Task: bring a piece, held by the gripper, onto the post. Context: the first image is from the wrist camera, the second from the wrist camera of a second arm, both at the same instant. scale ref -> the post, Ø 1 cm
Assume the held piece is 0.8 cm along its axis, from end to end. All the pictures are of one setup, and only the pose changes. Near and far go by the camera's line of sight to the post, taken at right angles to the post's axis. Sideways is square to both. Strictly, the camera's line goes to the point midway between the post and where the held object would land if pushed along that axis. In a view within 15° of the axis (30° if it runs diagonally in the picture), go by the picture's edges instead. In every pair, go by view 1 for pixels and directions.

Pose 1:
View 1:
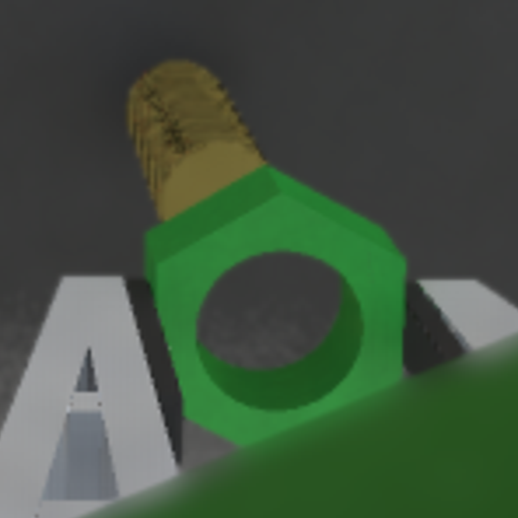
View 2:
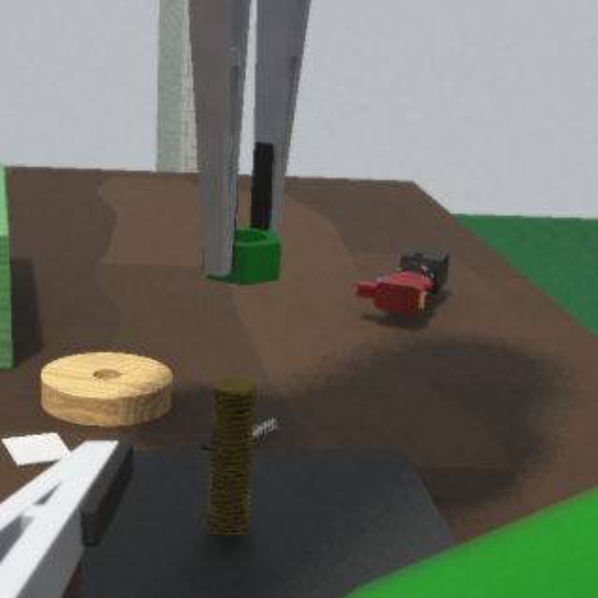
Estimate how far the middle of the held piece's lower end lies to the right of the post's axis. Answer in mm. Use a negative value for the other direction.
0.0

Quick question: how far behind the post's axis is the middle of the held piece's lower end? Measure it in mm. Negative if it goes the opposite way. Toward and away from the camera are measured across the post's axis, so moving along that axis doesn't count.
0.0

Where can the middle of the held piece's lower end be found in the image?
(262, 294)

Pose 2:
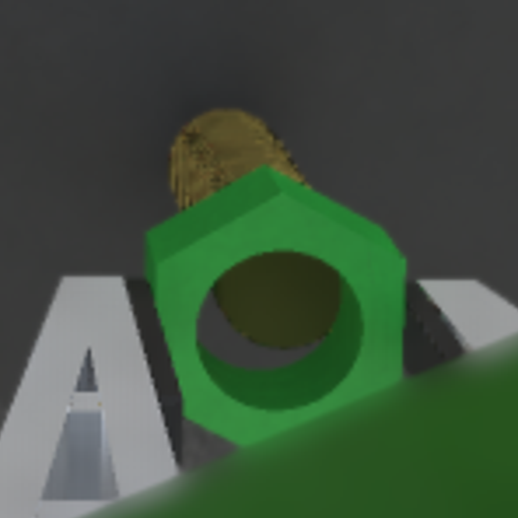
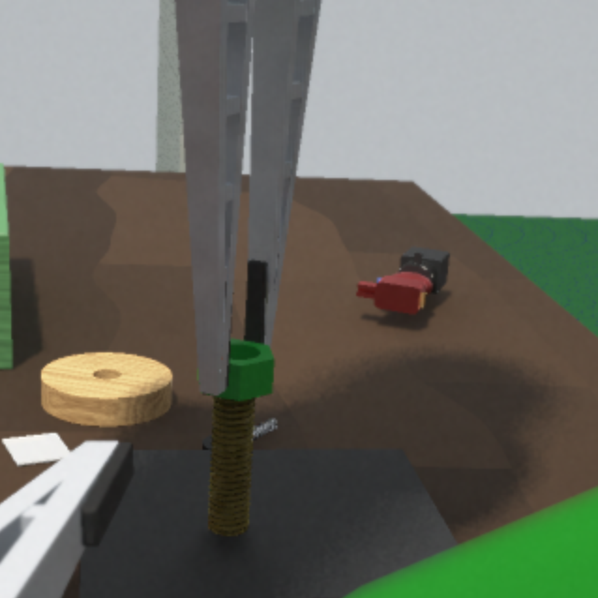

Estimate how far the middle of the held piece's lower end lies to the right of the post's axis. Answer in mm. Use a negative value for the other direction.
-1.8

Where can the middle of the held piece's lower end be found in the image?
(262, 294)

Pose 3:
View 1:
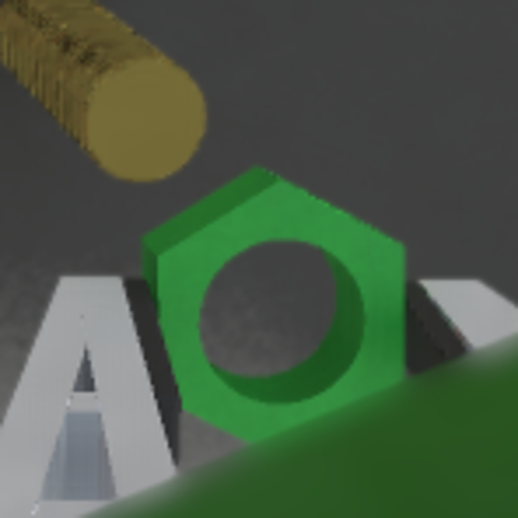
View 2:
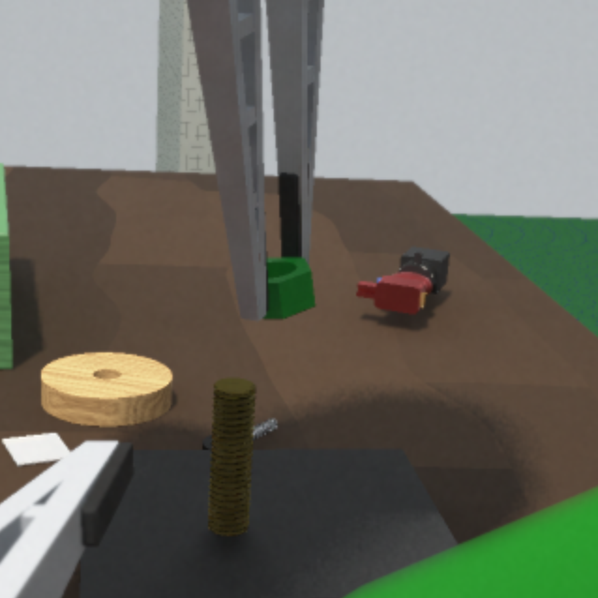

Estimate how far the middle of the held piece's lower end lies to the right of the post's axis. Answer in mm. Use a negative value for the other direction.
3.0

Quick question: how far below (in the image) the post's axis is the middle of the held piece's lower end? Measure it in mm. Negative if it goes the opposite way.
7.9

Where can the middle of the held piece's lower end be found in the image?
(257, 298)

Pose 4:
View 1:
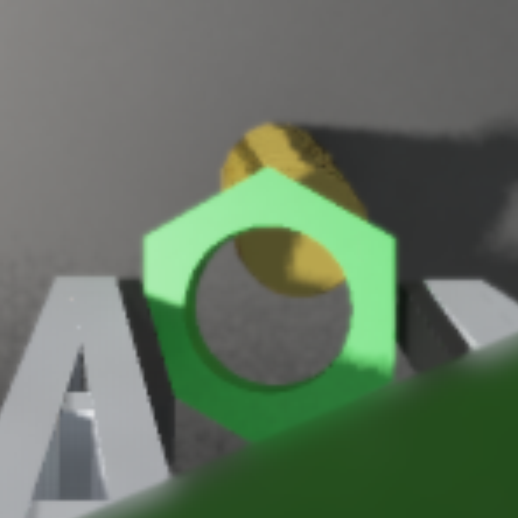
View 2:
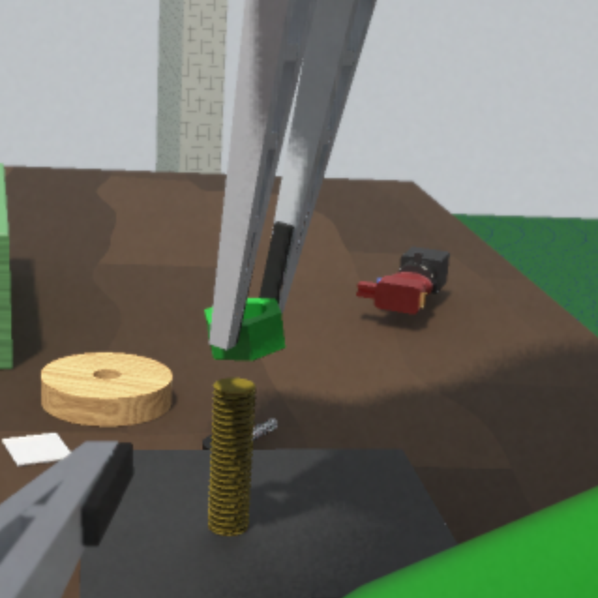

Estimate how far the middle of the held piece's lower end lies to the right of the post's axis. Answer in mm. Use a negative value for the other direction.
-2.3

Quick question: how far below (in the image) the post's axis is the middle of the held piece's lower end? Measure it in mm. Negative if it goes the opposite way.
3.6

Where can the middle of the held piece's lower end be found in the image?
(275, 305)

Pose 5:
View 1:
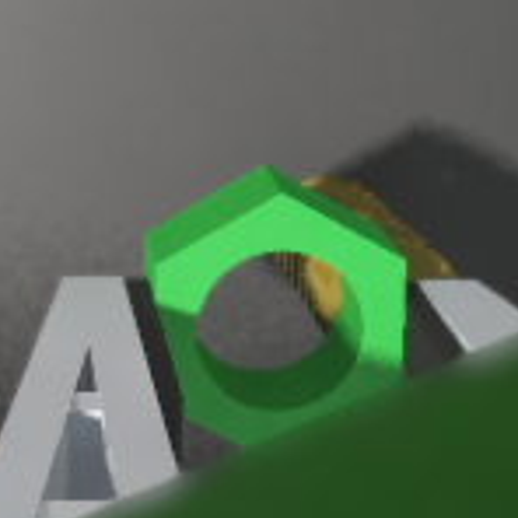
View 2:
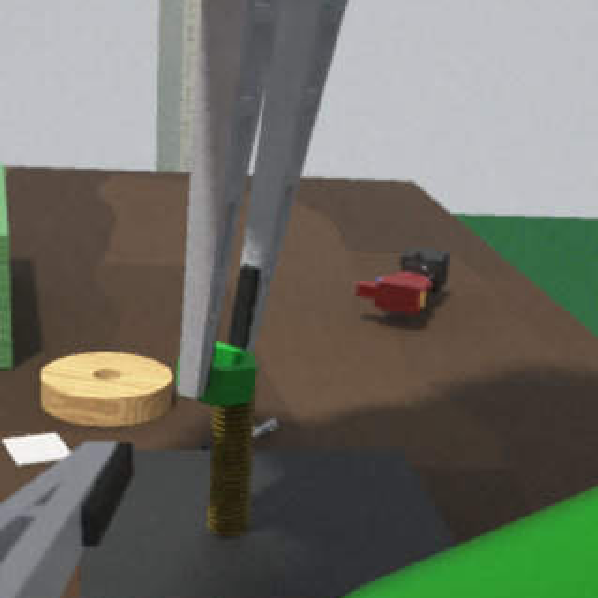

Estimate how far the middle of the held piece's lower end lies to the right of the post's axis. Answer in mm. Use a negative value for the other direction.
-9.1

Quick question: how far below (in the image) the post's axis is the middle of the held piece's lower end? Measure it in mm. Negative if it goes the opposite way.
-1.2

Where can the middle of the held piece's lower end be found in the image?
(262, 294)

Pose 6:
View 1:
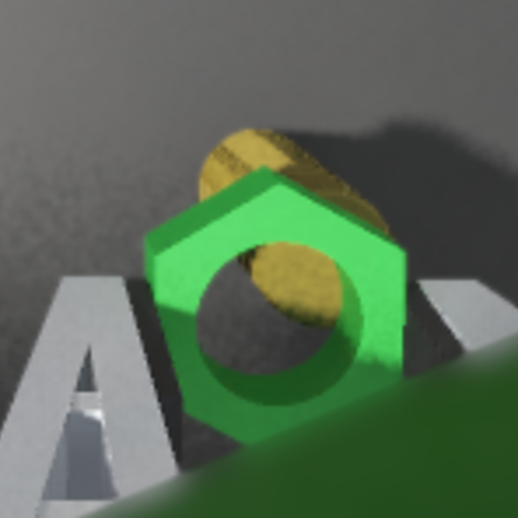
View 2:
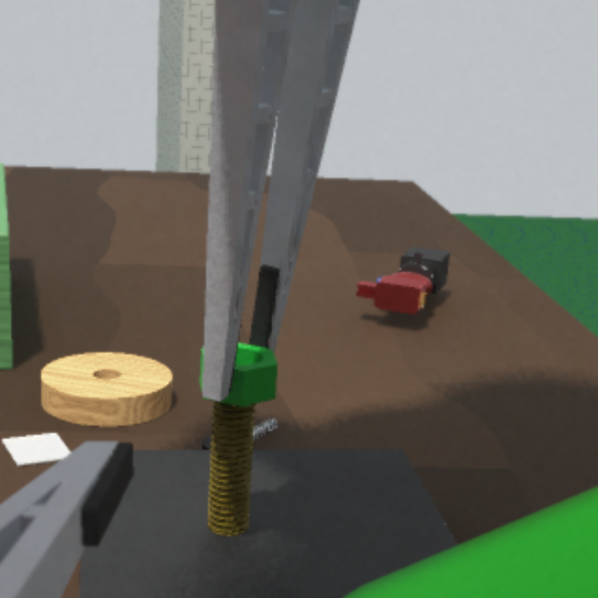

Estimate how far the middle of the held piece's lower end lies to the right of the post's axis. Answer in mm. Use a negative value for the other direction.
-4.4

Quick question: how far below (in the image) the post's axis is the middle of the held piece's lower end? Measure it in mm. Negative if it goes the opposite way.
2.5

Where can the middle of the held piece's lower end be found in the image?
(262, 297)
